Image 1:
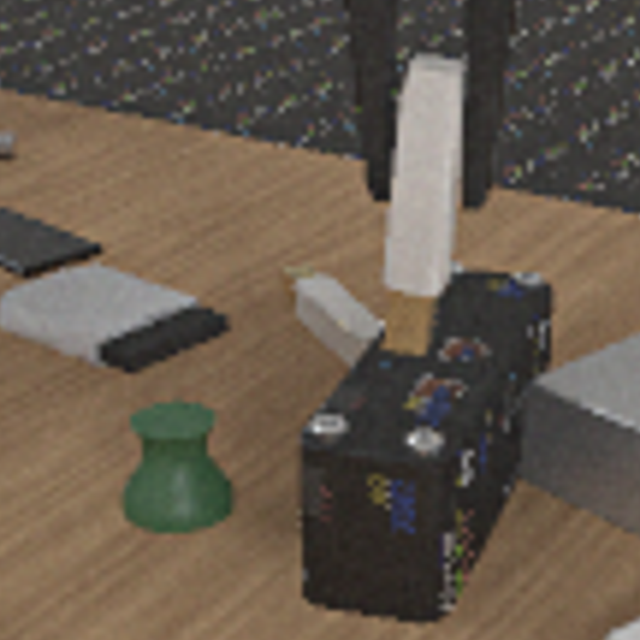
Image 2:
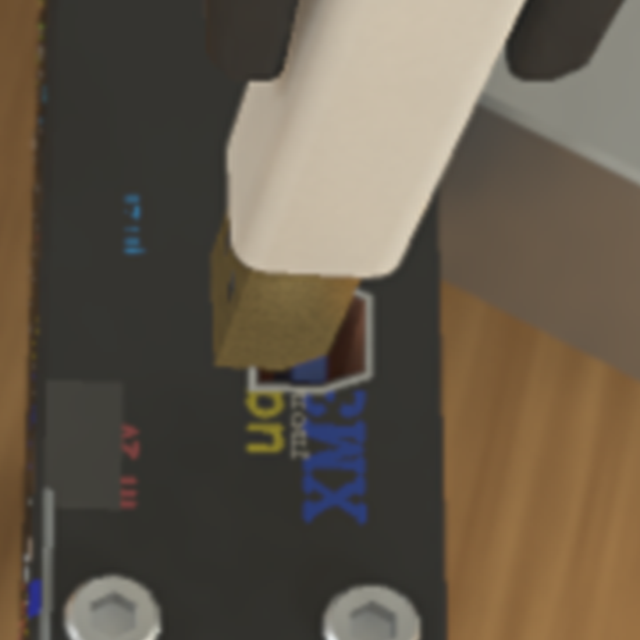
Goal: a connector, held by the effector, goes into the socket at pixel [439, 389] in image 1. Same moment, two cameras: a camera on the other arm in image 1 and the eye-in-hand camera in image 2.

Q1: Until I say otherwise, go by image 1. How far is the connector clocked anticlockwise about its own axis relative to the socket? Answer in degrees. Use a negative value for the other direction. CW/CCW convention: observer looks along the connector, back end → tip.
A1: 2
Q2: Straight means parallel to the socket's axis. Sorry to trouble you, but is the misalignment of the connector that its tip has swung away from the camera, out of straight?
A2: Yes
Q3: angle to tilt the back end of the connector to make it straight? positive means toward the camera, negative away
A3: -2°
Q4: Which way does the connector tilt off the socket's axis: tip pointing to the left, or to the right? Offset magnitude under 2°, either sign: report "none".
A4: left
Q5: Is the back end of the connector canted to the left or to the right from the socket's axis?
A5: right
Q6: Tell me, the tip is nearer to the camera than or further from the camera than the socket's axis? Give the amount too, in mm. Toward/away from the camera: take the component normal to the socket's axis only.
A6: nearer, 4 mm
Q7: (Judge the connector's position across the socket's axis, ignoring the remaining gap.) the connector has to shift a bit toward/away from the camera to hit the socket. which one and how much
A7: away, 4 mm
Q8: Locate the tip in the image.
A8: x=408, y=345
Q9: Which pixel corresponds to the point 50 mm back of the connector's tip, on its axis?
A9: x=439, y=67
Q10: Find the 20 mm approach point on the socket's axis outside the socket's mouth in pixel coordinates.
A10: x=441, y=287
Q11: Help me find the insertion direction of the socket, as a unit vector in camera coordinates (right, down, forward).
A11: [-0.03, 0.86, 0.50]
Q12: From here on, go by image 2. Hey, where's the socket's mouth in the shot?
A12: x=310, y=334
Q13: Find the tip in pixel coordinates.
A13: x=267, y=316
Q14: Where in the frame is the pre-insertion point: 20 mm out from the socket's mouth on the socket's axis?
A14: x=358, y=155
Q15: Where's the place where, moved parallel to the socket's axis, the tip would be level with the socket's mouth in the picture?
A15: x=247, y=401
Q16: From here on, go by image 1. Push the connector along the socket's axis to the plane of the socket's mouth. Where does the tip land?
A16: x=407, y=398
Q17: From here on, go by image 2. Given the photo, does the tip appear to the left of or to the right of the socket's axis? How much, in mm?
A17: left, 3 mm
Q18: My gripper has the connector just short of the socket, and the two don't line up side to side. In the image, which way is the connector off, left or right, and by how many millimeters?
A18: Left, 3 mm
